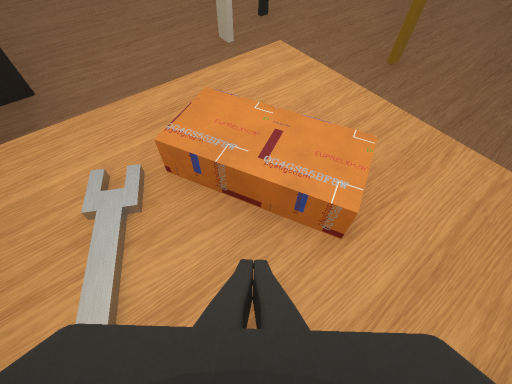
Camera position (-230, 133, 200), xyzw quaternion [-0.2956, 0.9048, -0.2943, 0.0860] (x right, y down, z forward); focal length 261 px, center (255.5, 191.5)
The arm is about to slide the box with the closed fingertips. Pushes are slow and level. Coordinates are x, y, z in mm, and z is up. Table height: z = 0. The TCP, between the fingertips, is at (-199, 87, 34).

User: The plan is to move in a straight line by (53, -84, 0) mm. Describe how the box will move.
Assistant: It slides along with almost no turn.

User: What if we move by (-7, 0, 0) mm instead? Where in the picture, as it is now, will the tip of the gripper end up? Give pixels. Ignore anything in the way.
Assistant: (262, 279)

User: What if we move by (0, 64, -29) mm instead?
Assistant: (190, 372)

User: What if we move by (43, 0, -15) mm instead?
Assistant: (206, 245)

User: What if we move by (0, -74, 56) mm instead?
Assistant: (326, 143)

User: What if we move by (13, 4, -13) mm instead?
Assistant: (233, 272)

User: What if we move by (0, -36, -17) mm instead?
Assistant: (281, 242)

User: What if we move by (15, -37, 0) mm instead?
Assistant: (266, 219)
